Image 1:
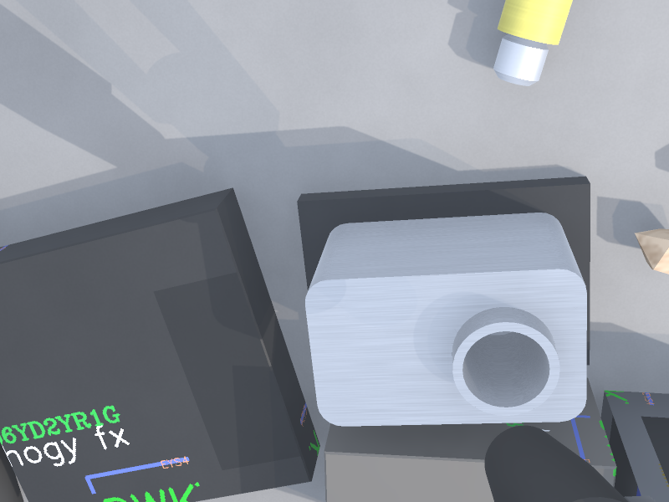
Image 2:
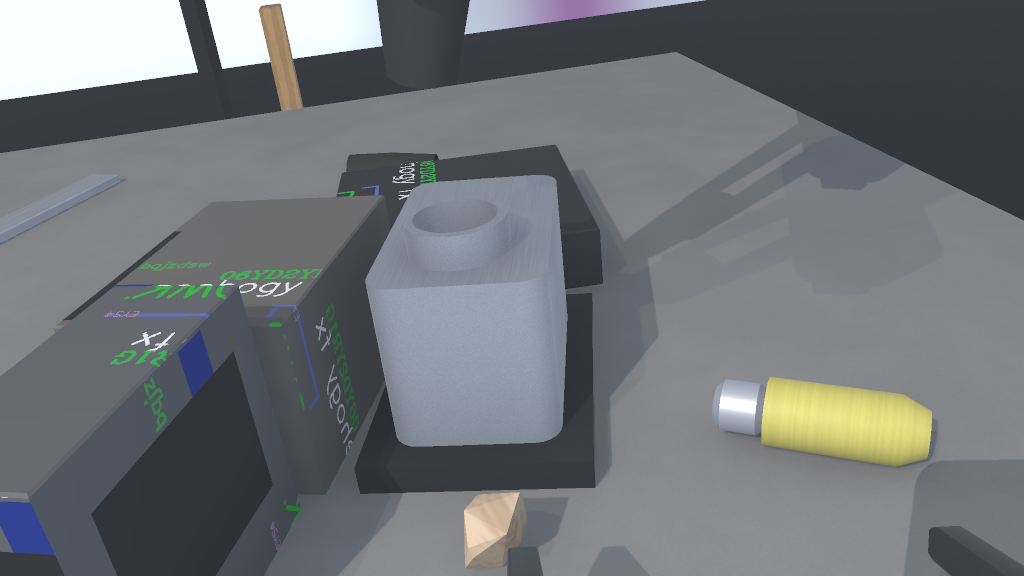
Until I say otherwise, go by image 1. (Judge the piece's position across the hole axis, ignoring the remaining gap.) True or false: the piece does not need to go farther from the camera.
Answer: True
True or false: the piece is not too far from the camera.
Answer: False
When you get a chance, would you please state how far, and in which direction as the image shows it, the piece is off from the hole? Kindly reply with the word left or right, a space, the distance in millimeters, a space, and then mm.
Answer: right 1 mm
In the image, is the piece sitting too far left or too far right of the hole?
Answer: Right
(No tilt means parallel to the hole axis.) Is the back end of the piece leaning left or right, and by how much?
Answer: Right, 12.3°
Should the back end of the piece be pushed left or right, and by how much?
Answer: Left, 12.3°
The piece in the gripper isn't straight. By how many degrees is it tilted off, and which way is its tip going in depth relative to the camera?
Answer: 10.5°, tip away from the camera
